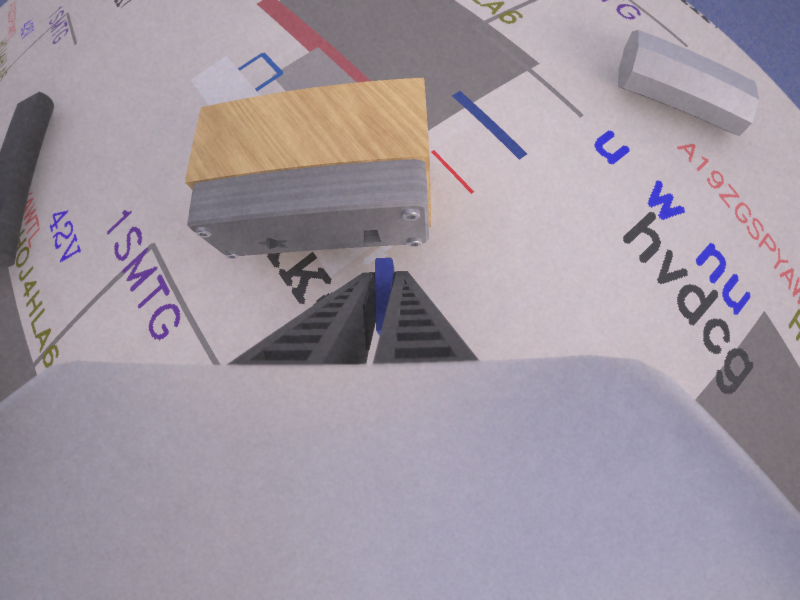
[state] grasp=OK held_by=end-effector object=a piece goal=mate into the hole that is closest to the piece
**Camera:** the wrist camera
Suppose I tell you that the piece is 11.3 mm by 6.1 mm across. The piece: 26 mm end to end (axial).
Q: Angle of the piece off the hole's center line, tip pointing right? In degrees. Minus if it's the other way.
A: 0

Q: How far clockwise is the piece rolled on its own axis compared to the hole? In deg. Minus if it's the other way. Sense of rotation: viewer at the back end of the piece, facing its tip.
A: 1

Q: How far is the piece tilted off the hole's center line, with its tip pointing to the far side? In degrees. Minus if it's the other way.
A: 0

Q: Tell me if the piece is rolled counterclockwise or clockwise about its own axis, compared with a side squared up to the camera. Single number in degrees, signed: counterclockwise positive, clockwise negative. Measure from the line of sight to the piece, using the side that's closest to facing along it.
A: 4

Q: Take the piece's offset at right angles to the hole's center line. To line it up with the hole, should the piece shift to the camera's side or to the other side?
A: the camera's side

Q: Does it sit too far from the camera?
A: Yes.

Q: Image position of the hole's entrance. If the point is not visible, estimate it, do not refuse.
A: (370, 236)

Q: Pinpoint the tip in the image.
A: (384, 262)

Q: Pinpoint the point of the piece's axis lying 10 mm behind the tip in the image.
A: (385, 289)

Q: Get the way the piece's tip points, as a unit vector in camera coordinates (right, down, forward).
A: [-0.03, -0.97, 0.23]

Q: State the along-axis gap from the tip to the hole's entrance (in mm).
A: 7.9

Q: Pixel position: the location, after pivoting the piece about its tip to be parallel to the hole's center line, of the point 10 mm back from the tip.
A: (385, 289)

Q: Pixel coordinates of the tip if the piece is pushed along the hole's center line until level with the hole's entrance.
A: (384, 241)
